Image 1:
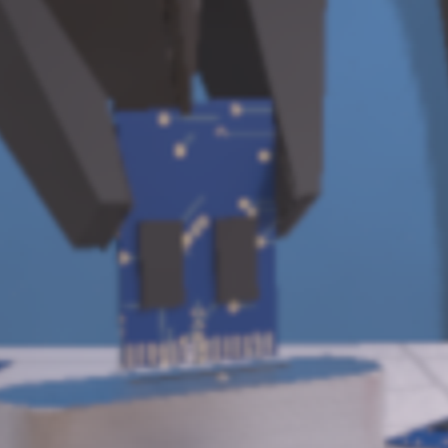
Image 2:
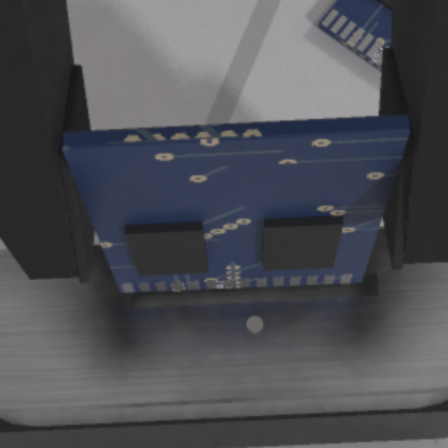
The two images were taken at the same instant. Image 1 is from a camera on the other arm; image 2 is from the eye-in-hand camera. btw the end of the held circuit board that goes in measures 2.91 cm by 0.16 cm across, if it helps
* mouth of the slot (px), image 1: (211, 373)
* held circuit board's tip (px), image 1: (201, 362)
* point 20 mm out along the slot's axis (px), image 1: (211, 257)
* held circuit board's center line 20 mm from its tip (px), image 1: (198, 245)
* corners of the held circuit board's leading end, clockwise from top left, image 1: (120, 369), (274, 354), (278, 355), (124, 370)
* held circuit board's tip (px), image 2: (239, 282)
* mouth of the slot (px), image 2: (252, 290)
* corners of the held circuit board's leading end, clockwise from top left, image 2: (120, 280), (360, 270), (361, 283), (120, 293)
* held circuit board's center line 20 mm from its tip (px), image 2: (237, 227)
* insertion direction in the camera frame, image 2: [0.07, 0.19, 0.98]
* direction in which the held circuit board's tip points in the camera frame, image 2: [0.07, 0.25, 0.96]
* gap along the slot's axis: 2.0 mm
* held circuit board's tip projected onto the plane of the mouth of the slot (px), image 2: (240, 285)
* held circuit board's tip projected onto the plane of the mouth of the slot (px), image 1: (201, 374)
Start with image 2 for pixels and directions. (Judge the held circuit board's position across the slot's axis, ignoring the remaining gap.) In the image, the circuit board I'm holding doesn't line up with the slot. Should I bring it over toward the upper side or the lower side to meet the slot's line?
lower
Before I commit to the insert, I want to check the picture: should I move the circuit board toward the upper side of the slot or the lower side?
Move it toward the lower side in the picture.
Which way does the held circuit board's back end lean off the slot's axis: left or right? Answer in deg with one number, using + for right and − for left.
0
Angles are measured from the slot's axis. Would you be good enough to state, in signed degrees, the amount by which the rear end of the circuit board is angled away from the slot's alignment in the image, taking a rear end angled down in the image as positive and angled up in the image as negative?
-3°
